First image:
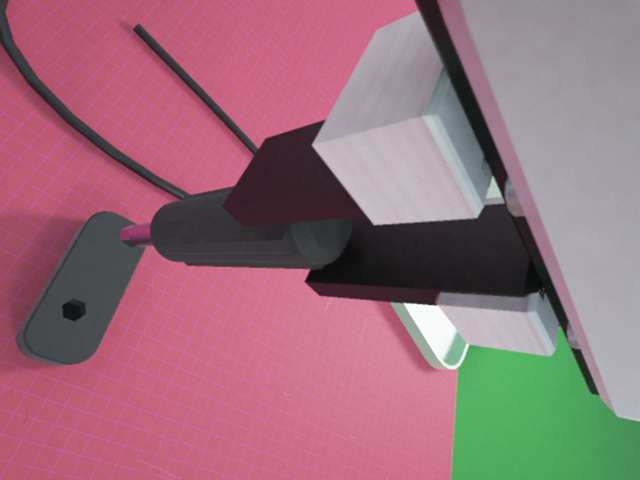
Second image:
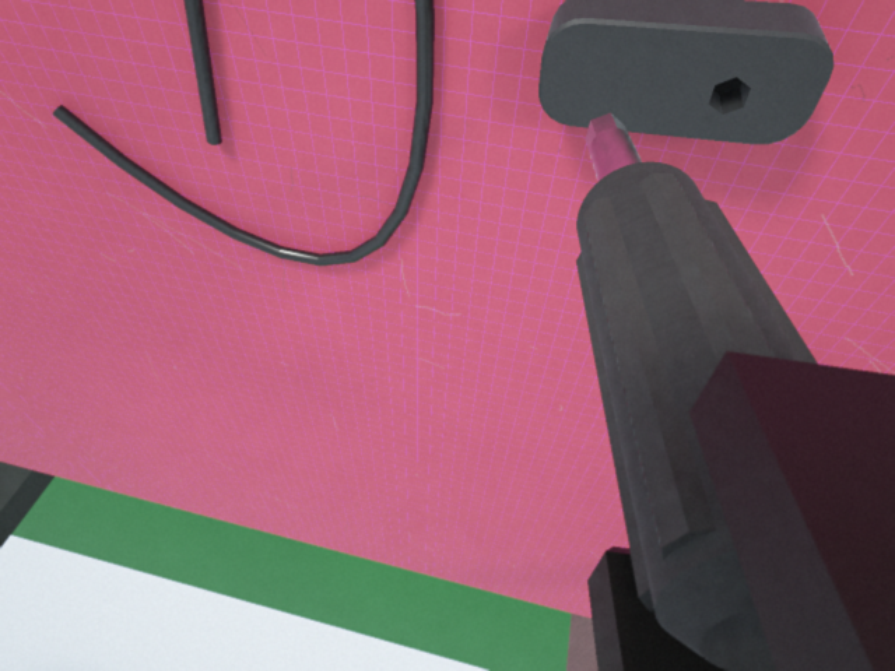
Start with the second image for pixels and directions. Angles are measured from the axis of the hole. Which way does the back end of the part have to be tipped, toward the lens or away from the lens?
Away from the lens
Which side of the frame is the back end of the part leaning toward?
Right
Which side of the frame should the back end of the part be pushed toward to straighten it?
Left
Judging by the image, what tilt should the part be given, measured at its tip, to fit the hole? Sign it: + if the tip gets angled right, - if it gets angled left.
11.7°
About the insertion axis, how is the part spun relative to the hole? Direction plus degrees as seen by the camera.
CW 6.8°
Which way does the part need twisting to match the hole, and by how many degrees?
Counterclockwise, 6.8°
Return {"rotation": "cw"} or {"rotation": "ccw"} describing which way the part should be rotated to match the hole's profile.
{"rotation": "ccw"}
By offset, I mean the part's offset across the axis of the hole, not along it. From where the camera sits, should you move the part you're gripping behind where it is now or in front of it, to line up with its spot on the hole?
Behind
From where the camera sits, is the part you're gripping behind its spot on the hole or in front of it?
In front
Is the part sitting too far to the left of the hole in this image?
Yes
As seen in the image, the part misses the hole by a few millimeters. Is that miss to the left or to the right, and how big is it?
To the left, 28.4 mm
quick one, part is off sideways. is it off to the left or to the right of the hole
to the left
